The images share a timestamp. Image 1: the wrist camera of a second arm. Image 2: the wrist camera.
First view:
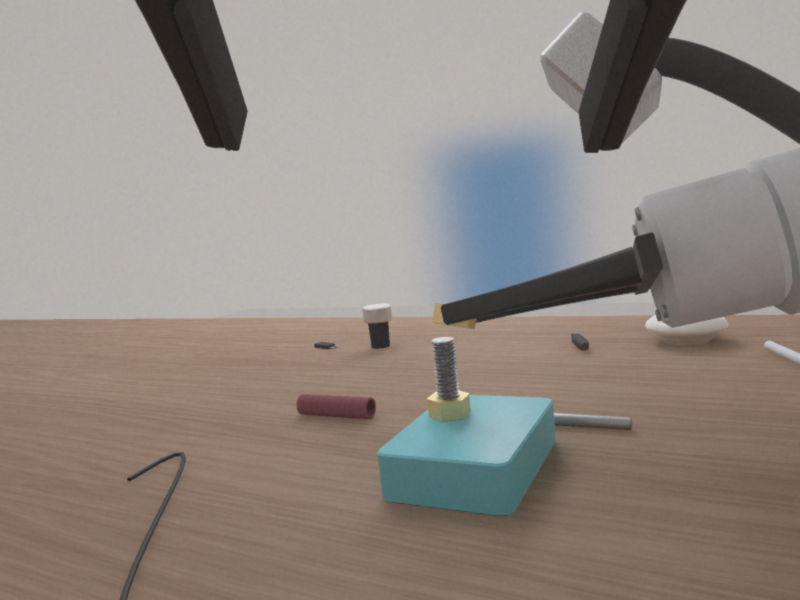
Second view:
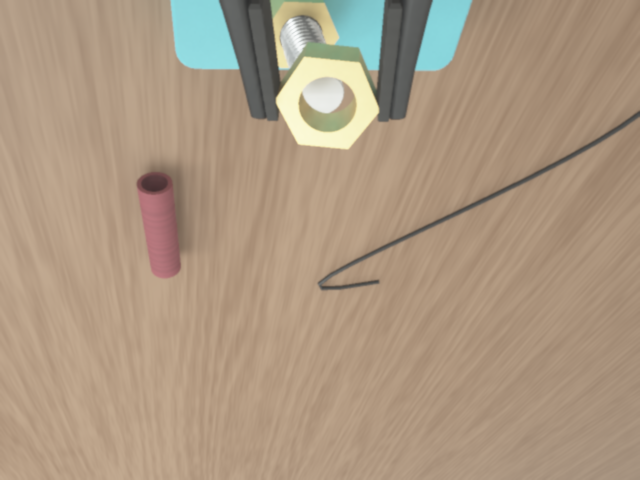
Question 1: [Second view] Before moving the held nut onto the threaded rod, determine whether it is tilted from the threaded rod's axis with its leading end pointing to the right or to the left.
Right
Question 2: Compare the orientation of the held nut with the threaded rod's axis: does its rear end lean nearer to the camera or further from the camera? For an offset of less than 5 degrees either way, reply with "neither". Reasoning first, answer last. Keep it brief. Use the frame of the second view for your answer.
Leading end at [329, 87]
10 mm back along its center line: [327, 109]
If it were straight, that would be at [340, 118]
The difference has a component of 11.7 px nearer to the camera
At about 4.69 px/mm, that's 11.7 / 4.69 = 2.5 mm
Its rear end leans asin(2.5 / 10) = 14° that way, so its leading end points further from the camera
Answer: Nearer
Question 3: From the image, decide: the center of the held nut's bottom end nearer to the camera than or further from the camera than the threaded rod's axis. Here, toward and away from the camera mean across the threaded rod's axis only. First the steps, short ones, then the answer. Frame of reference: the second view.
The second view: leading end at [329, 87], threaded rod at [321, 95]
The first view: leading end at [453, 326], threaded rod at [442, 339]
Let g be the gap along the axis, d the offset away from the second view's camera, and s the offset to the right in the second view
s ≈ 1.9 mm
In the second view it looks -1.0 mm out along the axis: 0.57 g + 0.82 d - 0.01 s = -1.0
In the first view it looks 5.1 mm out along the axis: 0.98 g - 0.21 s = 5.1
Solving: g = 5.6 mm, d = -5.1 mm
Answer: Nearer
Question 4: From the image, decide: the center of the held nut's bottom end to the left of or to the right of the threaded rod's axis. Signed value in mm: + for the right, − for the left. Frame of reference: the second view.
1.9
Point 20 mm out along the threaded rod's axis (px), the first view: [438, 293]
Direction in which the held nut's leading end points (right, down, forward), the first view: [-0.15, 0.99, -0.02]
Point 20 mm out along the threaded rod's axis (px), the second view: [343, 158]
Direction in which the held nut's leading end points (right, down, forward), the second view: [0.05, -0.61, 0.79]
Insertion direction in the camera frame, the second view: [-0.19, -0.74, 0.65]
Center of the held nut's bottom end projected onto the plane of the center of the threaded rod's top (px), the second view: [323, 71]
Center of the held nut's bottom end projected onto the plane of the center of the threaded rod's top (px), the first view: [454, 339]
